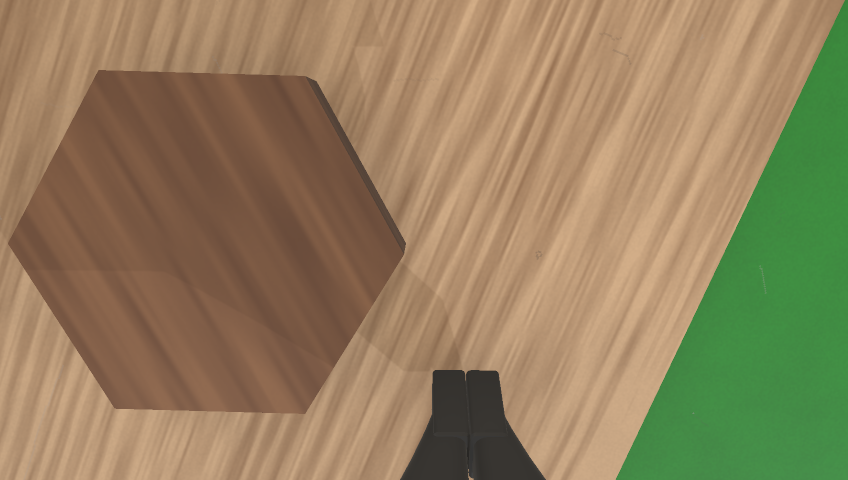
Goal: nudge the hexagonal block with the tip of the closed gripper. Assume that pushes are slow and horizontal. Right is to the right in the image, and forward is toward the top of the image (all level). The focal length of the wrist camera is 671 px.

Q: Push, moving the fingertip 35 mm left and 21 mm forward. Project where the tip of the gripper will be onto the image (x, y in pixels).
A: (312, 303)

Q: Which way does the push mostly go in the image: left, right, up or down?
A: left

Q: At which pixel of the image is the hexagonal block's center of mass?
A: (216, 243)

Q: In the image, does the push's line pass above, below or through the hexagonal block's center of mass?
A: Through it

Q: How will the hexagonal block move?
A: It slides along with almost no turn.
